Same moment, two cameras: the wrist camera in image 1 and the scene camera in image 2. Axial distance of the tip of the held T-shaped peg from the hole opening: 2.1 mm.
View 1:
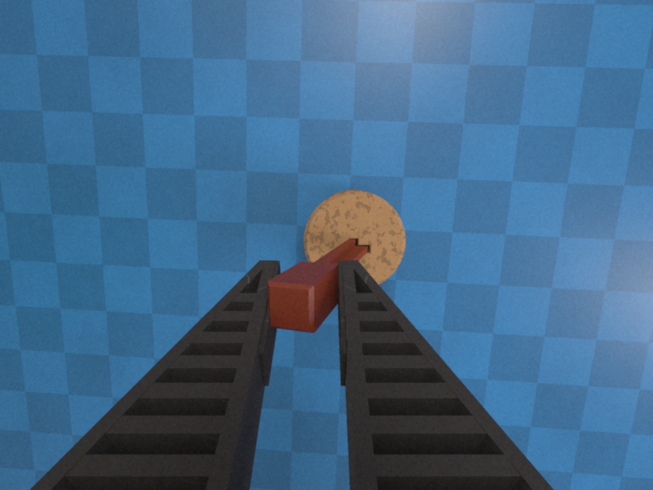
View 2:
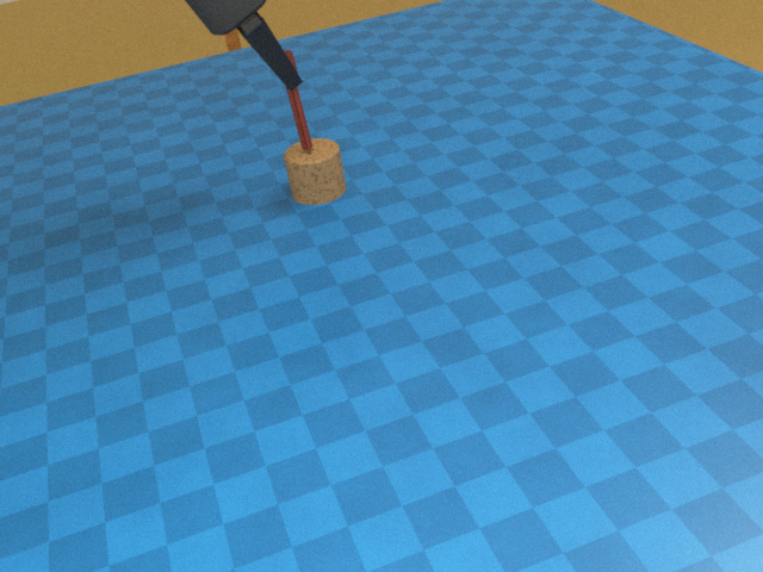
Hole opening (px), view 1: (359,249)
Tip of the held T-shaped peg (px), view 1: (358,248)
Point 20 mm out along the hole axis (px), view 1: (361,257)
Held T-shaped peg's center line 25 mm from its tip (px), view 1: (345,259)
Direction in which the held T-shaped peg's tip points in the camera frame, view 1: [0.29, -0.17, 0.94]
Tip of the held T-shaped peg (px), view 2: (308,149)
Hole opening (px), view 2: (308,152)
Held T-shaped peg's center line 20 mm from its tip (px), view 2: (302,126)
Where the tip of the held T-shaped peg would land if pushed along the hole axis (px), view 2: (309,151)
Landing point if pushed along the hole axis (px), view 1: (358,247)
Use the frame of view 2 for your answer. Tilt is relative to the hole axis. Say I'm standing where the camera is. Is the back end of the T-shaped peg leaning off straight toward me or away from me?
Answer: Away
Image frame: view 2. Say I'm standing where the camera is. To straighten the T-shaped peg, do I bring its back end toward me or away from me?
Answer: Toward
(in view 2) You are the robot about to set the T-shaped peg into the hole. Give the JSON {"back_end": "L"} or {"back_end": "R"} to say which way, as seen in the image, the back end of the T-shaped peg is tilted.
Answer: {"back_end": "L"}
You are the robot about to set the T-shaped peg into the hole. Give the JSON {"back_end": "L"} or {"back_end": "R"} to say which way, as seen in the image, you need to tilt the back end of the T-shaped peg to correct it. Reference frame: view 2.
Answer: {"back_end": "R"}
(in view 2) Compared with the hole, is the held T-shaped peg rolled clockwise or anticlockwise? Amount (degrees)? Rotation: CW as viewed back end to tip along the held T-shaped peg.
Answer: 1 deg clockwise
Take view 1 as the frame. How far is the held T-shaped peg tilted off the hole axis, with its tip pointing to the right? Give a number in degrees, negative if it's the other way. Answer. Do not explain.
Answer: 14
